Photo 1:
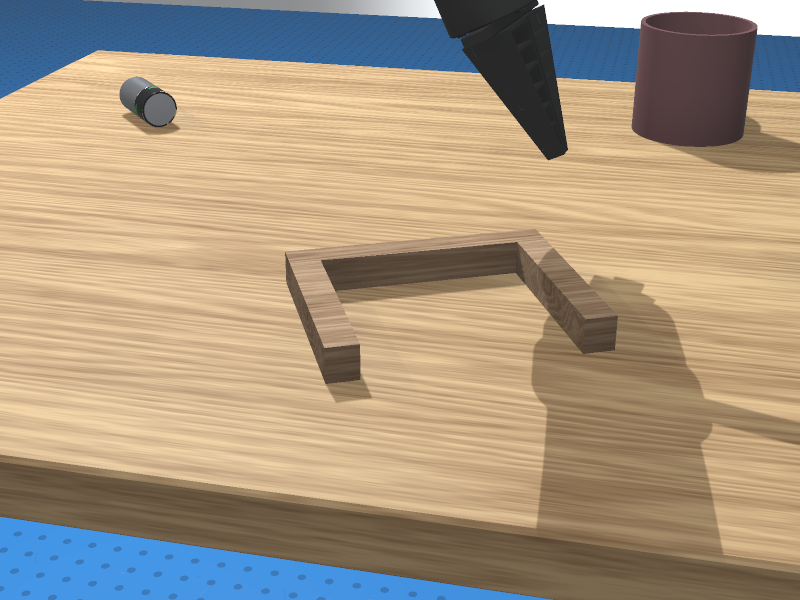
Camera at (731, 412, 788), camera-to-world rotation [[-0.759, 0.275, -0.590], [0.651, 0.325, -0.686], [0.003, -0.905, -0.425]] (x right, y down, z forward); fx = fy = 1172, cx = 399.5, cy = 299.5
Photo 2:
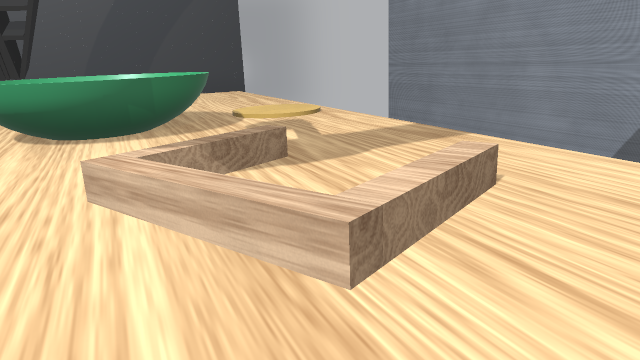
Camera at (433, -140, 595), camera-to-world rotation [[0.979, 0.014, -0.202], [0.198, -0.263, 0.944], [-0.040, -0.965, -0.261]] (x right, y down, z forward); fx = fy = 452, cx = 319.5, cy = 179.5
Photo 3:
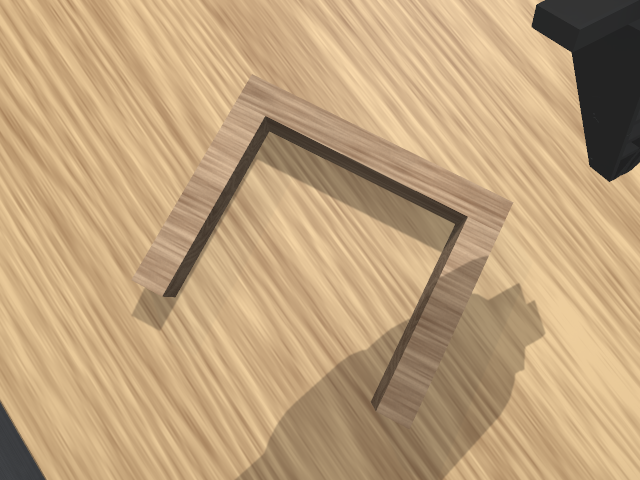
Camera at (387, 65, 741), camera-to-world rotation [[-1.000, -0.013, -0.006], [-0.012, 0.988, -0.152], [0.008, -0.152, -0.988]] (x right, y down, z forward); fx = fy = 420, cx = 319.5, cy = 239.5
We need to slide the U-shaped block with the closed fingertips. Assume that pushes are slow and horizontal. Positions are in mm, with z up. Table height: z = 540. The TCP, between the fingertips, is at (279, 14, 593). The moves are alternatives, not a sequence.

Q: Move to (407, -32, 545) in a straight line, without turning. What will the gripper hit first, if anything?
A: The U-shaped block

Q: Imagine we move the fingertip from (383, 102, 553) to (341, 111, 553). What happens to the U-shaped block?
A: It slides, and turns counterclockwise by about 10° (seen from above).

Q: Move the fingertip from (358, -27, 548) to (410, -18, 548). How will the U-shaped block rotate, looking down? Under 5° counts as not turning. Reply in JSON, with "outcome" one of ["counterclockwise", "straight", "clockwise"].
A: {"outcome": "counterclockwise"}
